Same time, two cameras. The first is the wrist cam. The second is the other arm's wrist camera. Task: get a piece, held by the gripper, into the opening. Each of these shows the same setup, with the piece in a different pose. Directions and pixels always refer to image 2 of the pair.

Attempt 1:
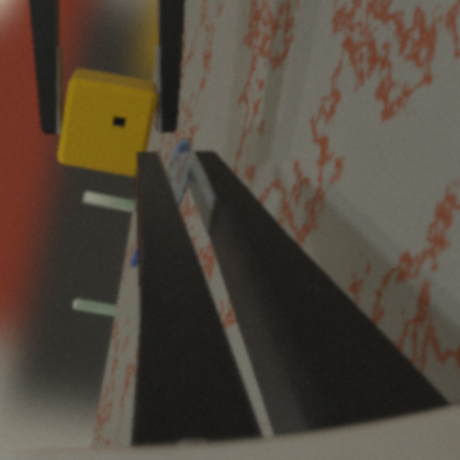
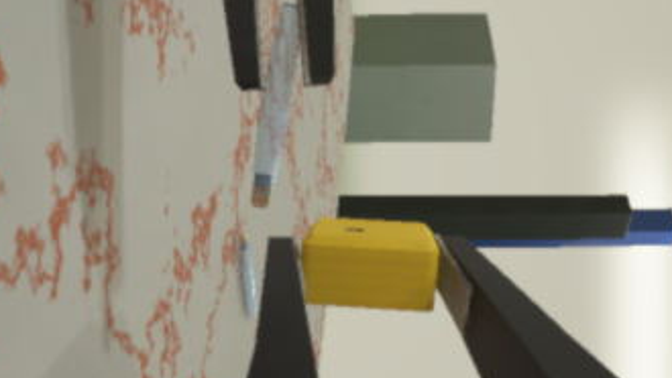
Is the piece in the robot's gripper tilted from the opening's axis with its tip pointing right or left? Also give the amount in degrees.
7 degrees left
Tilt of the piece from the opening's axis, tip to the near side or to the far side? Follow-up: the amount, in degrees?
0 degrees
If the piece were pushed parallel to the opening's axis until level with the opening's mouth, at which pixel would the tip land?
(258, 223)

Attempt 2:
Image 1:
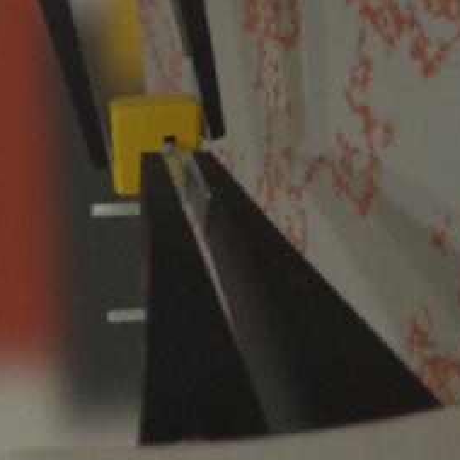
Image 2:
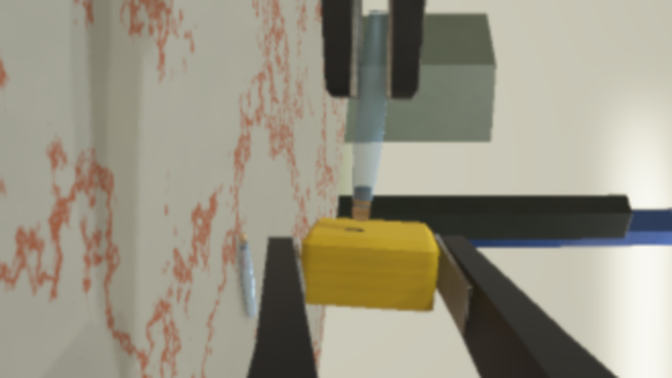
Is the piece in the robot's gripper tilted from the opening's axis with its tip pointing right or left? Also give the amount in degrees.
3 degrees left
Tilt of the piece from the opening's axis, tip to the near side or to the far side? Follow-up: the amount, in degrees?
4 degrees to the far side
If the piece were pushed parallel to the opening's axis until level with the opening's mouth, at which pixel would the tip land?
(359, 229)

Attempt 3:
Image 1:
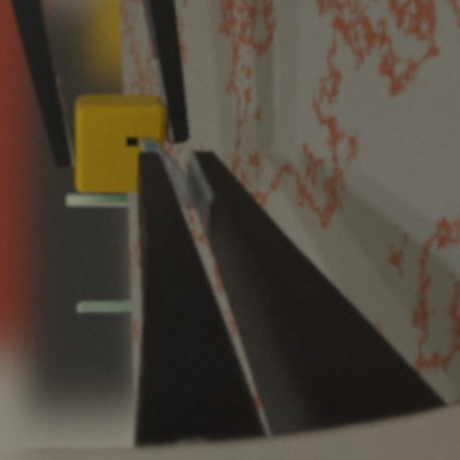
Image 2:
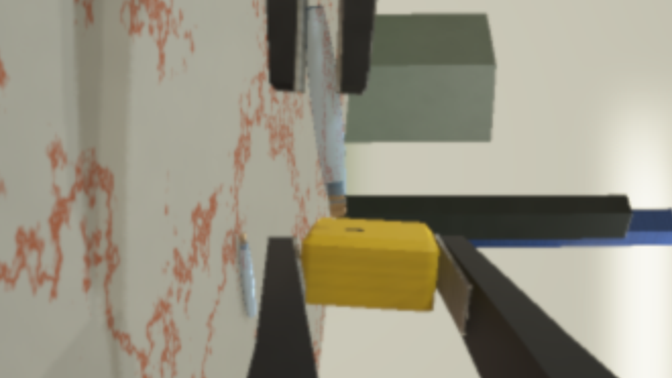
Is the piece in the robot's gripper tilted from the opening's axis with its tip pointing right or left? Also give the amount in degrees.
9 degrees right
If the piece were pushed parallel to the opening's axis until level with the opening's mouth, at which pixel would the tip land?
(337, 229)

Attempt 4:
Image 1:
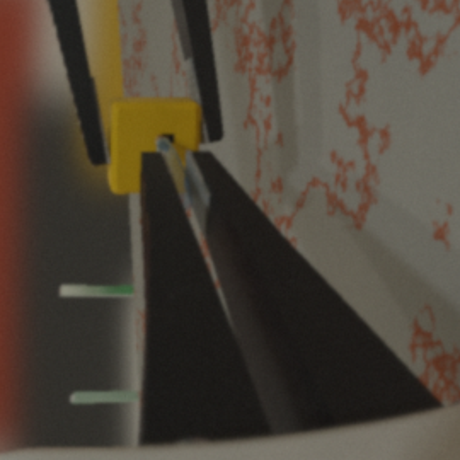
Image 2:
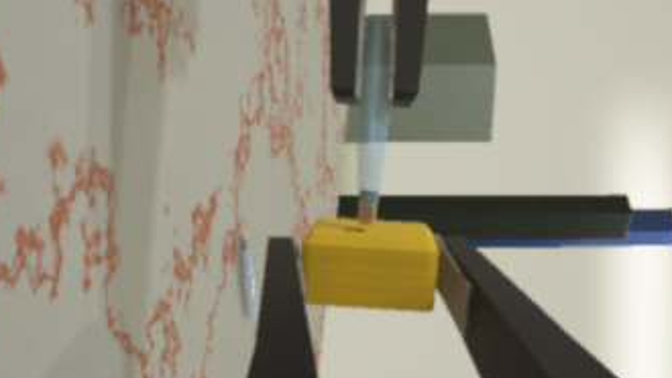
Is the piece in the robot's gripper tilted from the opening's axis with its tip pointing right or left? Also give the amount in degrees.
1 degree left
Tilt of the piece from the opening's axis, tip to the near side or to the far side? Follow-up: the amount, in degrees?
9 degrees to the near side
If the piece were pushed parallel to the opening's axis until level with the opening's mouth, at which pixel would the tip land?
(365, 230)

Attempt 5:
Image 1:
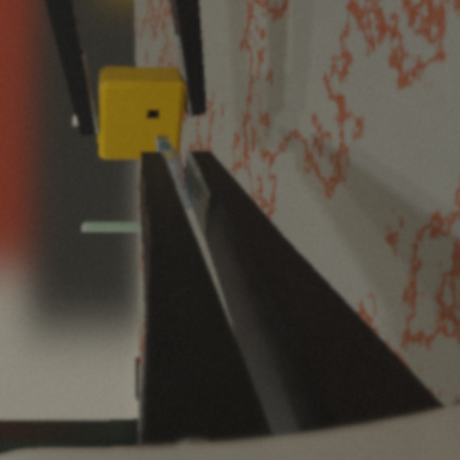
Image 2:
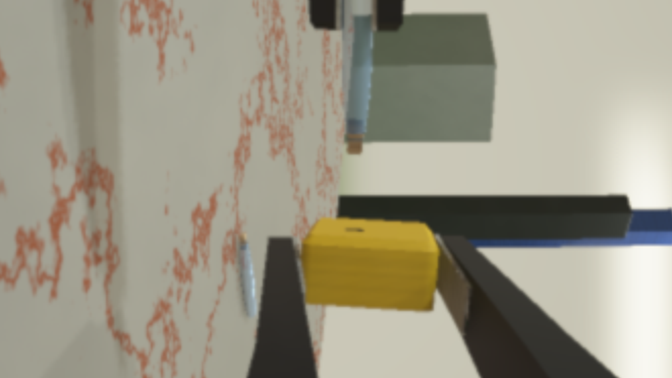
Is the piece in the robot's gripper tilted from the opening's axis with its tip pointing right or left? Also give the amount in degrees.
1 degree right
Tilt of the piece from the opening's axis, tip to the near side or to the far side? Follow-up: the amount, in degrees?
8 degrees to the far side
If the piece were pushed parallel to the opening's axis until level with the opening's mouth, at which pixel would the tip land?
(350, 229)

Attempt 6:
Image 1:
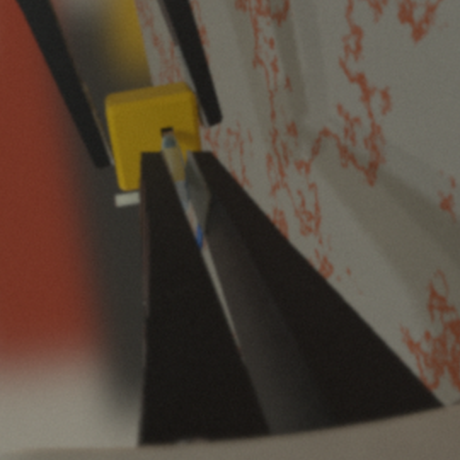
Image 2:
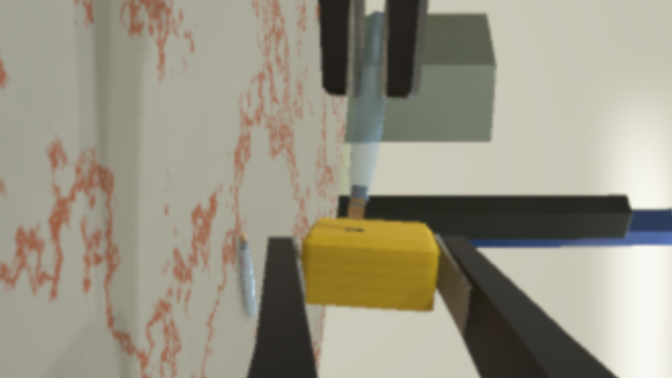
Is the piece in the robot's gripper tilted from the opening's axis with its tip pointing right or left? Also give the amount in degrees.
5 degrees left
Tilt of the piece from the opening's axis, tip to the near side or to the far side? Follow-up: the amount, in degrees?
2 degrees to the near side
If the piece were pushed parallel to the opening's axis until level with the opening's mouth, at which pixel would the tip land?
(354, 229)
